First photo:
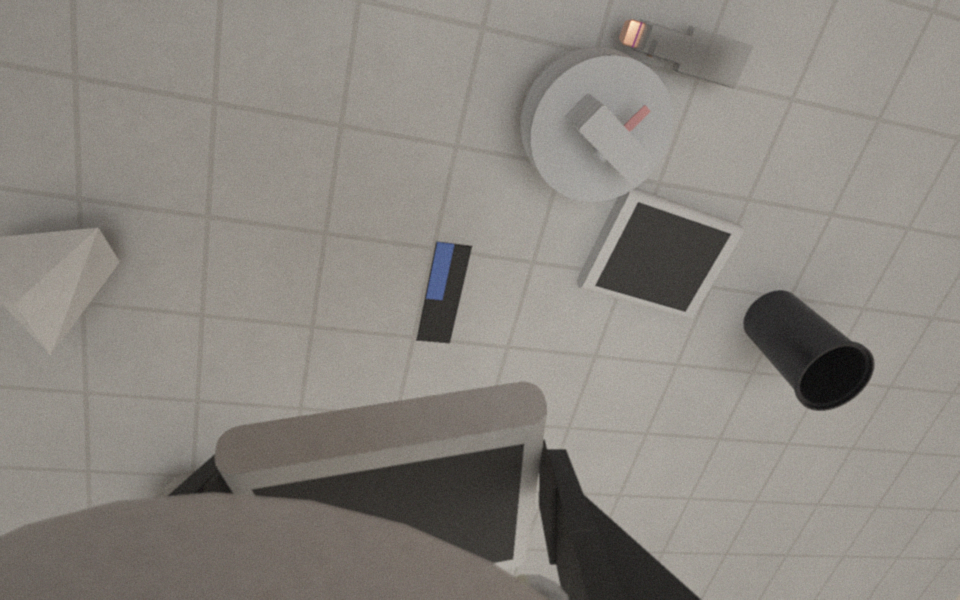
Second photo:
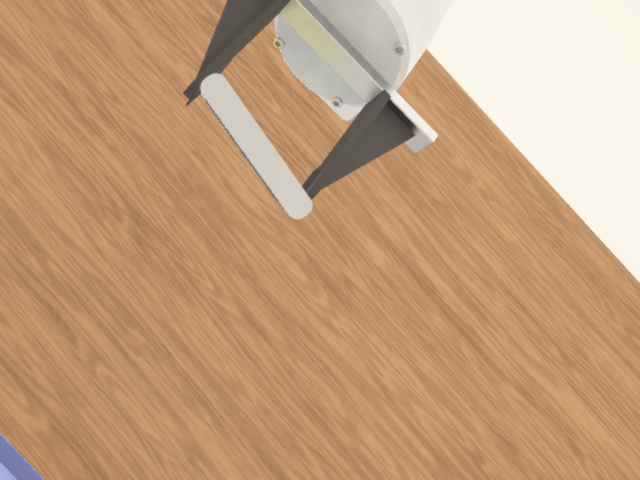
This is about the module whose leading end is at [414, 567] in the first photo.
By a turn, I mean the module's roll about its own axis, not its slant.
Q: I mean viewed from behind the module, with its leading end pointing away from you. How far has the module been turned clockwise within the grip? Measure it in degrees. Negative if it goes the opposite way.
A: -11

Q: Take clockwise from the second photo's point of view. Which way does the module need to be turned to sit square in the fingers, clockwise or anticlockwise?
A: anticlockwise

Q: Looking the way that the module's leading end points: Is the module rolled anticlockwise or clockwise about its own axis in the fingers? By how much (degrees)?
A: anticlockwise, 11°

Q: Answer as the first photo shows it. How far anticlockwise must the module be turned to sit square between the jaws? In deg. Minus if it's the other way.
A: -11
